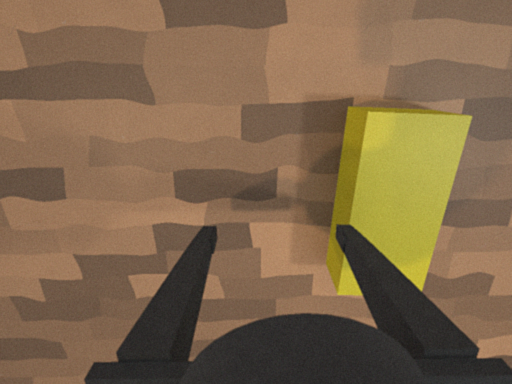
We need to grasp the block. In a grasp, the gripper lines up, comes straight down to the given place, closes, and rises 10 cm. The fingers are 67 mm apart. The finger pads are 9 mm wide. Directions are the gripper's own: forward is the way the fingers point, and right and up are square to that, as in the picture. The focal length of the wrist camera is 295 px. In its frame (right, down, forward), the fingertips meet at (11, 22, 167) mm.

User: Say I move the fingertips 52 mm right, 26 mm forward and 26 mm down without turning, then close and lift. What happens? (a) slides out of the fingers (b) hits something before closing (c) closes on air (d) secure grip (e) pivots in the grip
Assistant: b

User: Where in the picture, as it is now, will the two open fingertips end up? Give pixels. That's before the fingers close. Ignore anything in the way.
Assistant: (301, 246) and (400, 245)

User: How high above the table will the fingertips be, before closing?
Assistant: 8 mm

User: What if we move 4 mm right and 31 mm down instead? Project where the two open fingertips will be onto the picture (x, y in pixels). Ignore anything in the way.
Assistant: (227, 277) and (338, 276)

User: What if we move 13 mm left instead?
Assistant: (194, 232) and (312, 230)

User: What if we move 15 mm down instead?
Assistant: (218, 254) and (333, 253)

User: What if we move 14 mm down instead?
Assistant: (218, 253) and (333, 251)
